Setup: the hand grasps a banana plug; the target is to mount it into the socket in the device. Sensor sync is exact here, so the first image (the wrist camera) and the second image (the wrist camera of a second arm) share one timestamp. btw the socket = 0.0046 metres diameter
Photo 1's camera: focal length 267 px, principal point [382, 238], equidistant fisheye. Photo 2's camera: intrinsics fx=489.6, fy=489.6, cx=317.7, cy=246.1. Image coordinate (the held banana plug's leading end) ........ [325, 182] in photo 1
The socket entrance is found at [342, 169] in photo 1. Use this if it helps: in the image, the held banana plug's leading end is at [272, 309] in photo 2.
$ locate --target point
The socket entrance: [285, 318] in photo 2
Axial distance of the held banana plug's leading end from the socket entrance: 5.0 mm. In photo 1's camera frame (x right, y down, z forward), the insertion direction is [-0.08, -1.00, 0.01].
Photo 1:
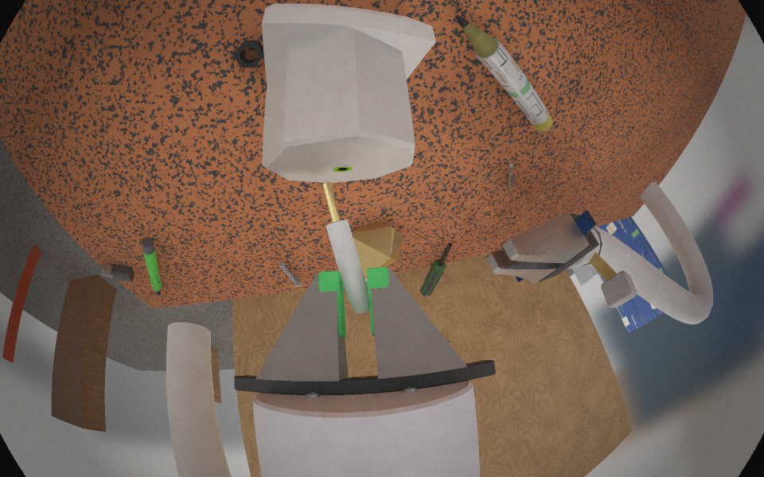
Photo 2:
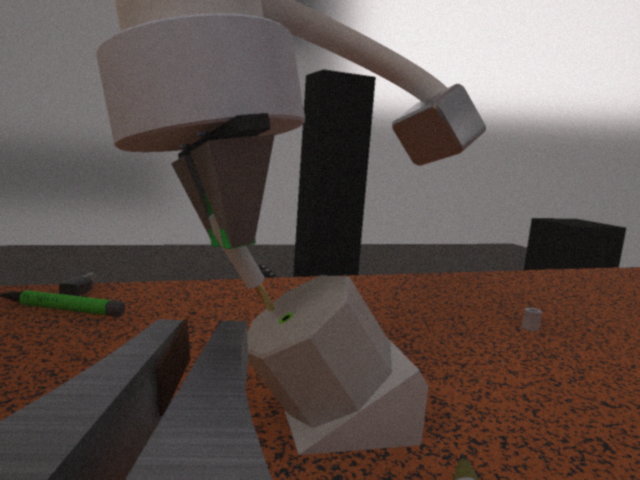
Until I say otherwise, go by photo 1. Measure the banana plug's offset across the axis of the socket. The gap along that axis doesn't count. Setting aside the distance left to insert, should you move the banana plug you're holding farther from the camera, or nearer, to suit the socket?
Nearer
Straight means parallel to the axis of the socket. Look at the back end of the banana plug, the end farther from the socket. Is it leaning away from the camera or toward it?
Toward it
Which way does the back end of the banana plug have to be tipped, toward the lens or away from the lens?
Away from the lens
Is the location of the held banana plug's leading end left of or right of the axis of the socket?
left
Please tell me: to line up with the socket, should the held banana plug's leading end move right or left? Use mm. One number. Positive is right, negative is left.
7.4
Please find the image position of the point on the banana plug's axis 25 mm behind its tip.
[341, 239]
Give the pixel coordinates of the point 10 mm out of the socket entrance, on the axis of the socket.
[344, 192]
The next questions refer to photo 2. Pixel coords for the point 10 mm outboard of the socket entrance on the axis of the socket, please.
[274, 301]
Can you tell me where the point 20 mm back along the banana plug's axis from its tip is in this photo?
[253, 278]
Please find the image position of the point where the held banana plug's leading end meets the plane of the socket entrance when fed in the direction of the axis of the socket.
[277, 317]
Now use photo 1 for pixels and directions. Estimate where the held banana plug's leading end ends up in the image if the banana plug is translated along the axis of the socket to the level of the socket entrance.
[325, 171]
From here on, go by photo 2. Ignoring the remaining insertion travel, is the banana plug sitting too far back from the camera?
Yes.
